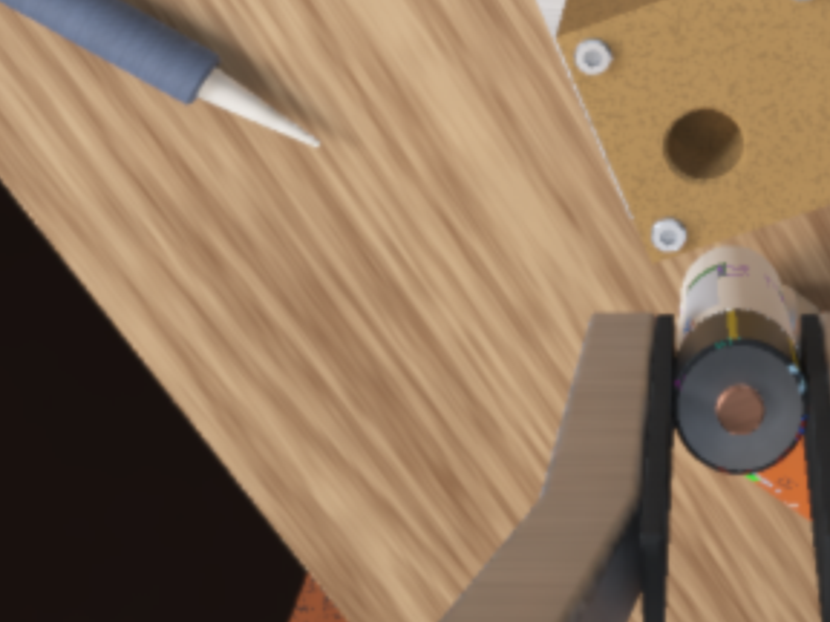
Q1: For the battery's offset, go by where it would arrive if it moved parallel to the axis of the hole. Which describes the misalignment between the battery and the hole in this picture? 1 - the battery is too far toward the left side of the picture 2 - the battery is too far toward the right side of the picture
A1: 2
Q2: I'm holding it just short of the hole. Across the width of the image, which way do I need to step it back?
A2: To the left.
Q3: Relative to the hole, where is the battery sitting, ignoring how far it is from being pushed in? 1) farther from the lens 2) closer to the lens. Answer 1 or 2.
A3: 2
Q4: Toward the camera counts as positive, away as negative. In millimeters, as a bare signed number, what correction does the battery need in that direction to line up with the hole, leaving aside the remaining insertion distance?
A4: -6.5
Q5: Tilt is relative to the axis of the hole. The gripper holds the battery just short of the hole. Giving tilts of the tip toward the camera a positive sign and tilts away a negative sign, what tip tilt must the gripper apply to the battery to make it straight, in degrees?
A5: +19°
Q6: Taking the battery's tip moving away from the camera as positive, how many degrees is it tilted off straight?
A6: 19°
